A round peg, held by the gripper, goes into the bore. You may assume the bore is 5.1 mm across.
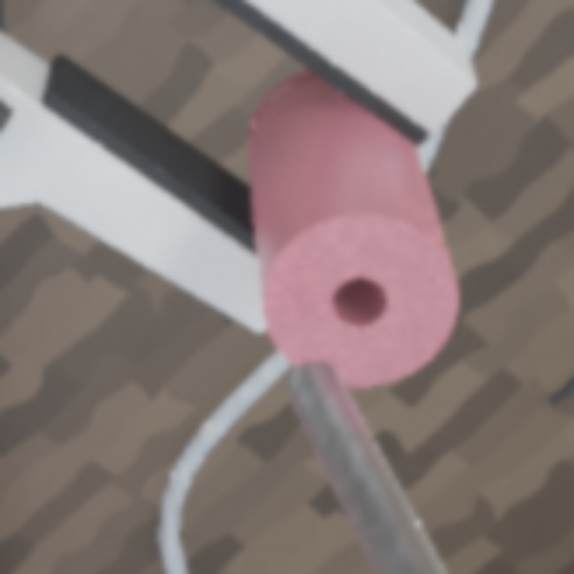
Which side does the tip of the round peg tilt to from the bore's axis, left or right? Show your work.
Tip at (311, 380)
20 mm back along its center line: (377, 509)
If it were straight, that would be at (328, 508)
The difference has a component of 48.4 px right
At about 12.6 px/mm, that's 48.4 / 12.6 = 3.8 mm
Its back end leans asin(3.8 / 20) = 11° that way, so its tip points left
Final answer: left
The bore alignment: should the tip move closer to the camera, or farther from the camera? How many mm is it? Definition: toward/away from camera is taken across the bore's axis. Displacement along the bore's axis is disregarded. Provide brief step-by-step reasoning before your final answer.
Tip at (311, 380), bore at (359, 302)
Gap along the axis ≈ 7.3 mm
Pushed straight in, it lands at (305, 340)
Its miss has a component of 30.4 px farther from the camera
Scale that way ≈ 9.61 px/mm
Offset = 30.4 / 9.61 = 3.2 mm
Final answer: closer, 3.2 mm
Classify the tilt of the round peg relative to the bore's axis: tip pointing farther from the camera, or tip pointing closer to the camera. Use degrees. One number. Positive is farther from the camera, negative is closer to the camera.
-3
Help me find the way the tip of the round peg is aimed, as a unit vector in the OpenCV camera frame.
[-0.14, -0.37, 0.92]
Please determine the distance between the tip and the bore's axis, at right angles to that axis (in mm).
6.3 mm
